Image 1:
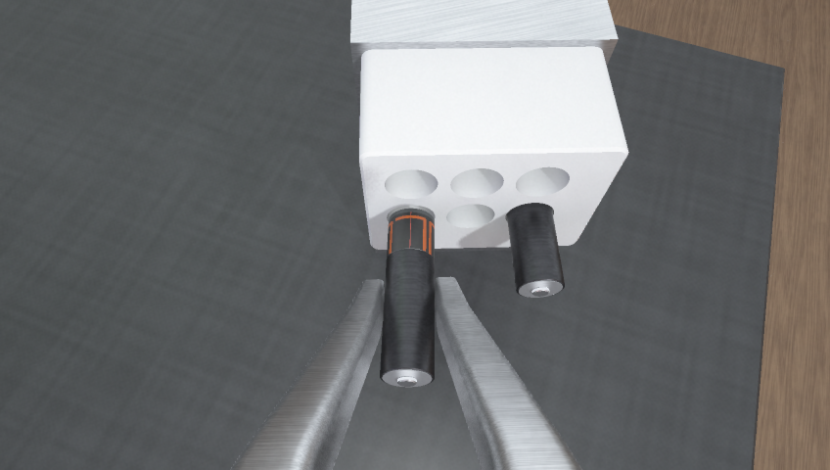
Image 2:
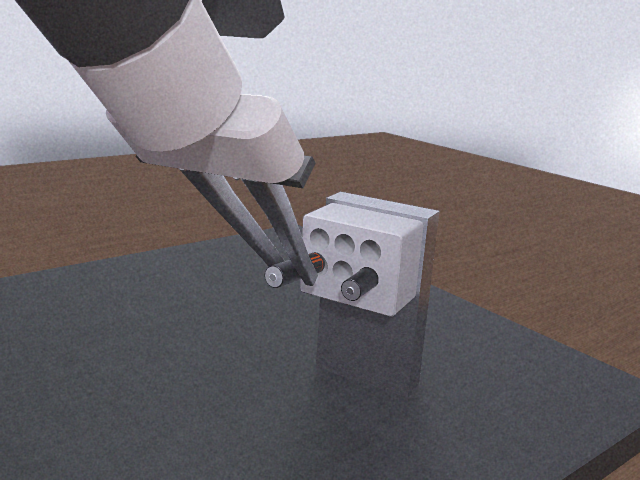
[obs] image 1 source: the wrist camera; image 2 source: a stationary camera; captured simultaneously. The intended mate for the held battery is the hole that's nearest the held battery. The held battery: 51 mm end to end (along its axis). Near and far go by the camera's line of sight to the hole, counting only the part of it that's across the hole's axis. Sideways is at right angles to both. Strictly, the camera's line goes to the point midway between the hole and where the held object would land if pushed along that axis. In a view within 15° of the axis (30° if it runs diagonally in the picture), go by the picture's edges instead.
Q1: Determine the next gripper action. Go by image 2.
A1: Tilt the held battery's rear end 6° down in the image, pivoting on its tip. Shift the held battery 2.3 mm down in the image and 2.0 mm farther from the camera. Then guide it straight in.
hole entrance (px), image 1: (410, 217)
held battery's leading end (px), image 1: (411, 221)
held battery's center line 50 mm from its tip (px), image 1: (407, 379)
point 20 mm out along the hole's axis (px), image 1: (412, 275)
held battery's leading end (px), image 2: (316, 262)
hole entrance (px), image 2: (318, 265)
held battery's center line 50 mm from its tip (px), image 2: (273, 276)
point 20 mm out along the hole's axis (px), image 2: (303, 274)
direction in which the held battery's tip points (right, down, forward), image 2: [0.52, -0.15, 0.84]
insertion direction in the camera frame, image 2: [0.49, -0.26, 0.84]
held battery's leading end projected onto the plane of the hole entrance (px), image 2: (318, 261)
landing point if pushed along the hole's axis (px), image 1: (411, 212)

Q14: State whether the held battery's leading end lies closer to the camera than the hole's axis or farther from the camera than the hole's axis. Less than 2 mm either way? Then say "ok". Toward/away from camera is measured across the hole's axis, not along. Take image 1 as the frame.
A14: closer

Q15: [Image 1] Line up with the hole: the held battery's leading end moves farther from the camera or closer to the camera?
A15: farther
